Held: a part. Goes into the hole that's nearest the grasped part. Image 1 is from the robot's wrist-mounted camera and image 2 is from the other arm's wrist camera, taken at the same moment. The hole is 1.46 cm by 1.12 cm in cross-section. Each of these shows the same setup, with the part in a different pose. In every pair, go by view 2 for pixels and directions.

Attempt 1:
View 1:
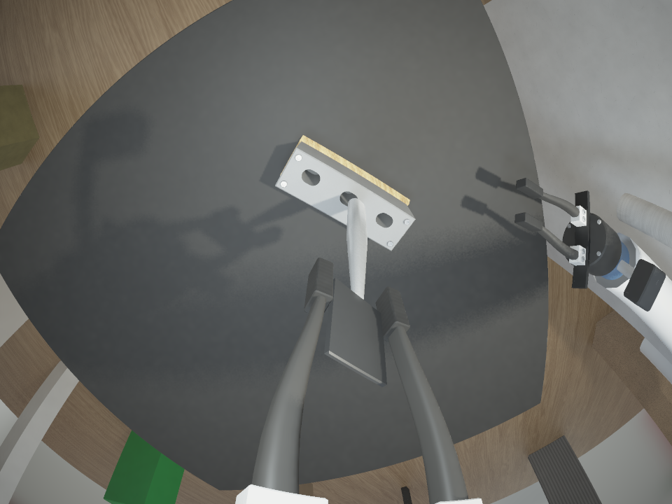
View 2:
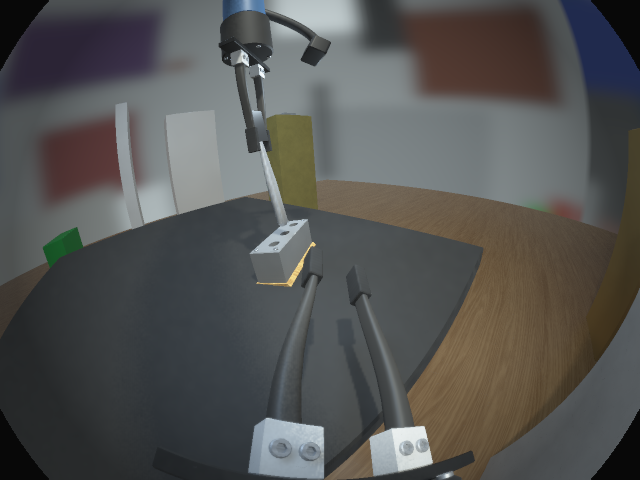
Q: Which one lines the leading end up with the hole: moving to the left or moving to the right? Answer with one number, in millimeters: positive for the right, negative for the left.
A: -1.0

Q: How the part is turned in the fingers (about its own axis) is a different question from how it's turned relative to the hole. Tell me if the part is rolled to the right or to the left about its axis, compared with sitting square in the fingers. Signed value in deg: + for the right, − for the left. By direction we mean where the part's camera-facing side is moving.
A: -18

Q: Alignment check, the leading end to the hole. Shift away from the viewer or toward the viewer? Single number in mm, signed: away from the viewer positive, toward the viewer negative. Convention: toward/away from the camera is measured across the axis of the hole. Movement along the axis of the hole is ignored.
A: 5.0
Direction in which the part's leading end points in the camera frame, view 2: [0.24, 0.92, 0.32]

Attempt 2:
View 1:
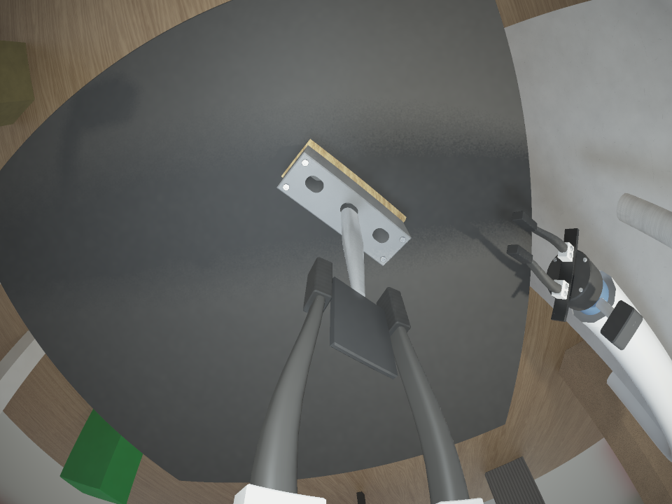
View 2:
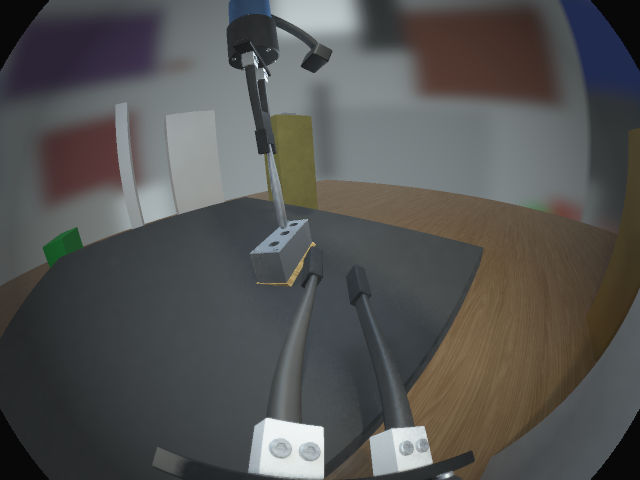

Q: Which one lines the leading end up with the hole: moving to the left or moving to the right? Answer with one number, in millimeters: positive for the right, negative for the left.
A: -0.3

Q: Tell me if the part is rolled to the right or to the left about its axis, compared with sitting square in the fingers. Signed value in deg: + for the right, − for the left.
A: -13

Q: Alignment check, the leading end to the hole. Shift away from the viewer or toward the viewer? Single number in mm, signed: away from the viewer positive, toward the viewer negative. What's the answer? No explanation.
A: -0.4
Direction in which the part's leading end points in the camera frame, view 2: [0.15, 0.93, 0.34]

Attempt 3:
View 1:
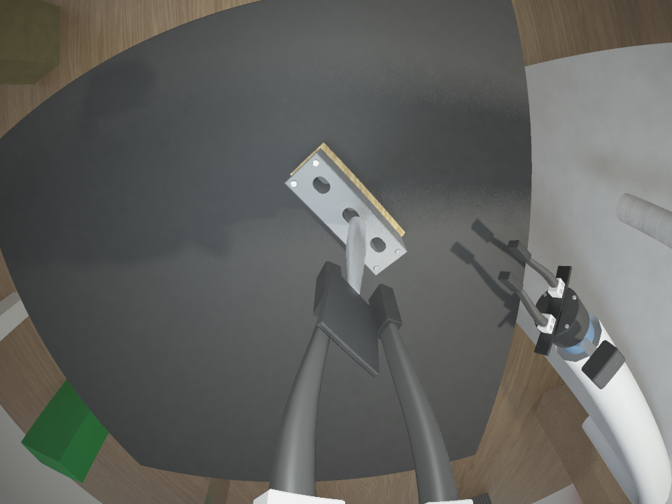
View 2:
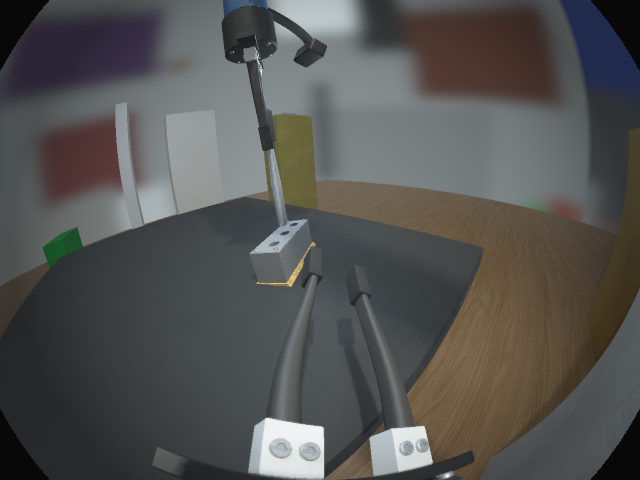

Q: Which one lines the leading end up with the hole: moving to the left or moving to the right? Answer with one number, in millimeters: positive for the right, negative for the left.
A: -0.4

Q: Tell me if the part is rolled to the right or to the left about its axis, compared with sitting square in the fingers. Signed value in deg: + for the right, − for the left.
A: -23

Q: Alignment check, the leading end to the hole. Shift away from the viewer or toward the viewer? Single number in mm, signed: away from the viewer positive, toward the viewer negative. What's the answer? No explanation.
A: 5.4
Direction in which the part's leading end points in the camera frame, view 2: [0.14, 0.95, 0.29]

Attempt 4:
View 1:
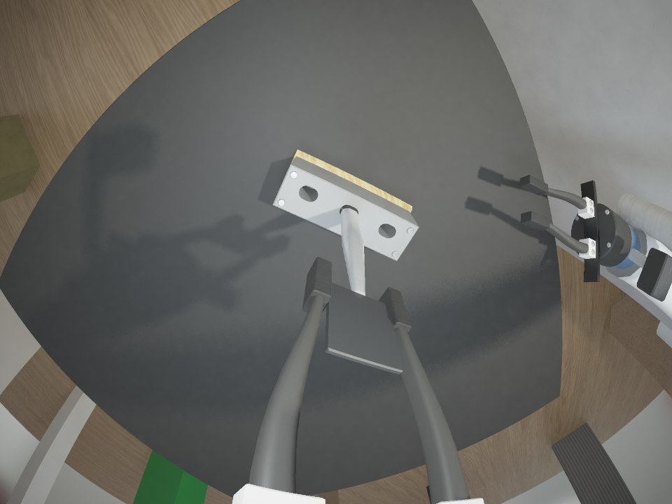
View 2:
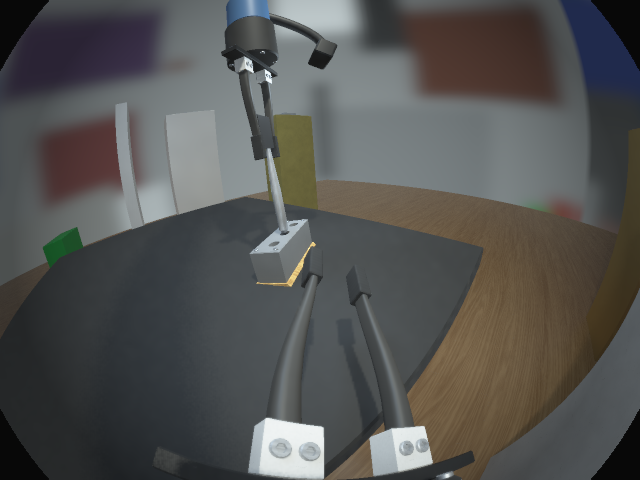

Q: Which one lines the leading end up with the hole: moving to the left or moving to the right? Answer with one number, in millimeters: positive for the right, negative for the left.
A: 0.0

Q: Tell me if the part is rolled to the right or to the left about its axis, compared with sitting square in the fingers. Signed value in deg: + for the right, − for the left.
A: 0

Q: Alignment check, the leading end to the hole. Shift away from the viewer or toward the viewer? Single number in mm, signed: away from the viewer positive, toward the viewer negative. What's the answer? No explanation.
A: 0.0
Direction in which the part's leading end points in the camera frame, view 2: [0.16, 0.93, 0.35]

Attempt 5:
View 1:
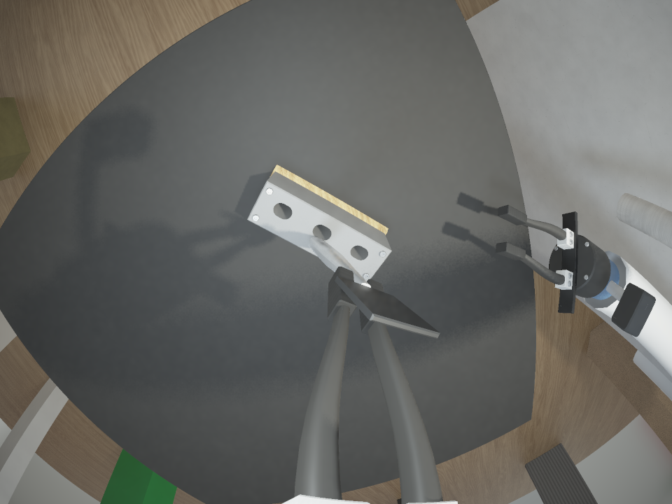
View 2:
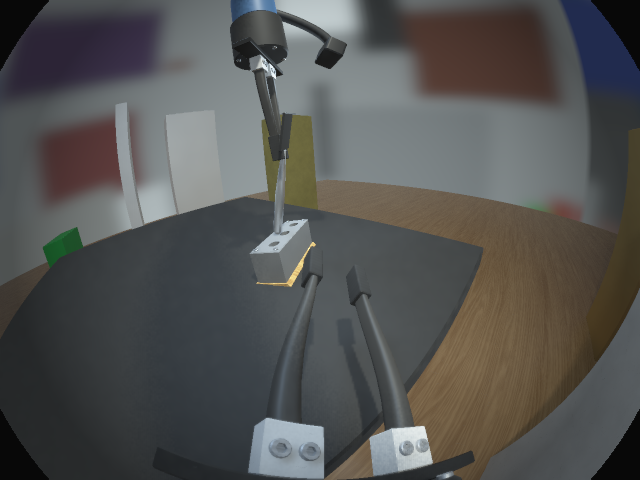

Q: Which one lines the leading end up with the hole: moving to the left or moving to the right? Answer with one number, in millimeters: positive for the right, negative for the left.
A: 8.5

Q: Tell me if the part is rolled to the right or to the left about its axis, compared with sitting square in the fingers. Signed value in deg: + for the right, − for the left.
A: 1

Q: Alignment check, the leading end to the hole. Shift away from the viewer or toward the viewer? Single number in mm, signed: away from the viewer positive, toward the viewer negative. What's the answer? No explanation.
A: -4.2
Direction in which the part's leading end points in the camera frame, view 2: [-0.14, 0.85, 0.51]

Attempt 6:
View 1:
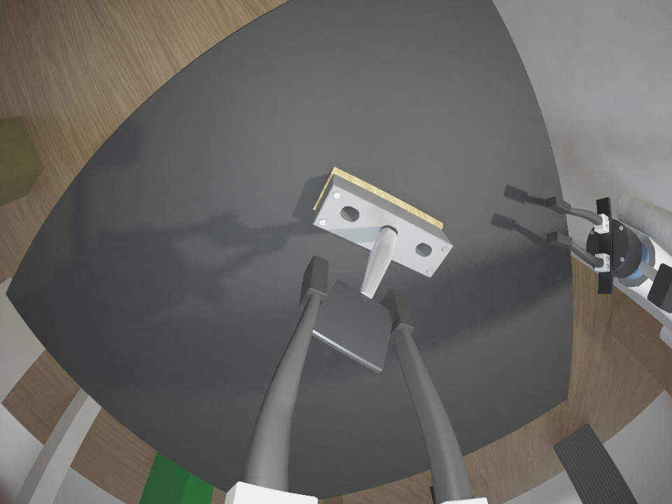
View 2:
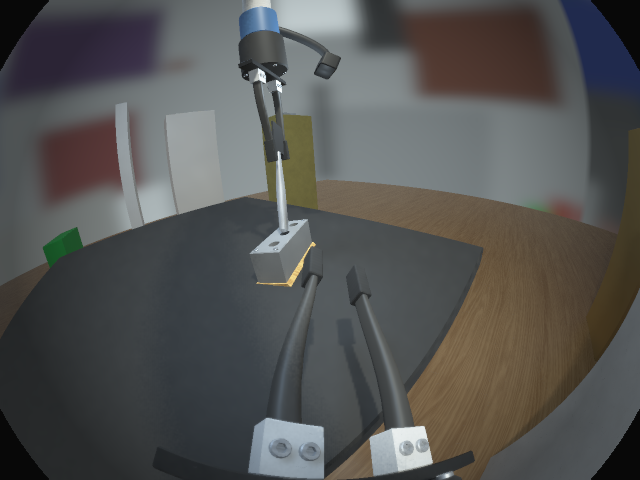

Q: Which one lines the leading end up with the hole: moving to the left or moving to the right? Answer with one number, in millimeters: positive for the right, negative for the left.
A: 0.3

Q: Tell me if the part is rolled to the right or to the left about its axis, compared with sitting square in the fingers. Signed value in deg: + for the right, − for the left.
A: 0

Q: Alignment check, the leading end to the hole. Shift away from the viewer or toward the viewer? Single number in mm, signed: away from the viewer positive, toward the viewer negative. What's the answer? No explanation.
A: -0.1
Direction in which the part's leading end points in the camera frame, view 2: [0.09, 0.99, 0.06]
